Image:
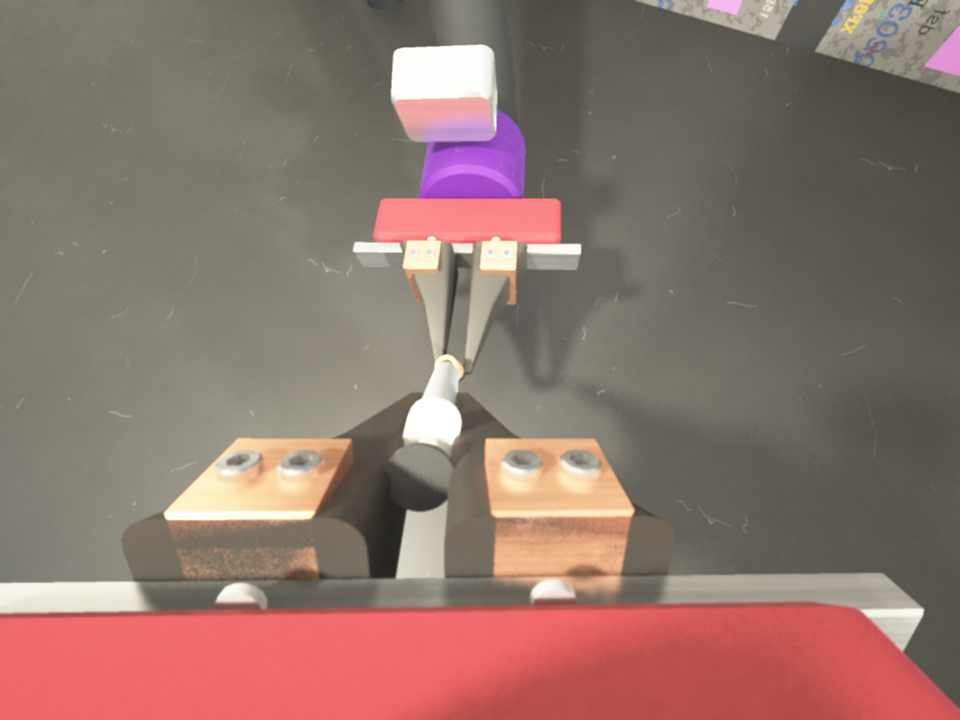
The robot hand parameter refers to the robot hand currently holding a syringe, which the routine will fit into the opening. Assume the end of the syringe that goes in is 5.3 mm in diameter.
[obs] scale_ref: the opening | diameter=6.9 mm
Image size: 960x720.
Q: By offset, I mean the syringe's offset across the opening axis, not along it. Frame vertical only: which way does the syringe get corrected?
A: Toward the top

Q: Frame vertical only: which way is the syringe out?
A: Toward the bottom

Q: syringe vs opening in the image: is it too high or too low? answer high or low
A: low

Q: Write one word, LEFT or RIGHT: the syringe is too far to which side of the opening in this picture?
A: RIGHT

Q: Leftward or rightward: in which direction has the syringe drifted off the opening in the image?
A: Rightward

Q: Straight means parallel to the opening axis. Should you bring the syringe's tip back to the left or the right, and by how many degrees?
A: The right, 9°

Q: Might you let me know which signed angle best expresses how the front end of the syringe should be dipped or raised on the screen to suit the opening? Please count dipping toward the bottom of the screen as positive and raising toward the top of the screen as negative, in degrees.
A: +17°

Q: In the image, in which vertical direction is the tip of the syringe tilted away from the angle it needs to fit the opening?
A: Up

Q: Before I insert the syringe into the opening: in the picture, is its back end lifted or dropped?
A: Dropped
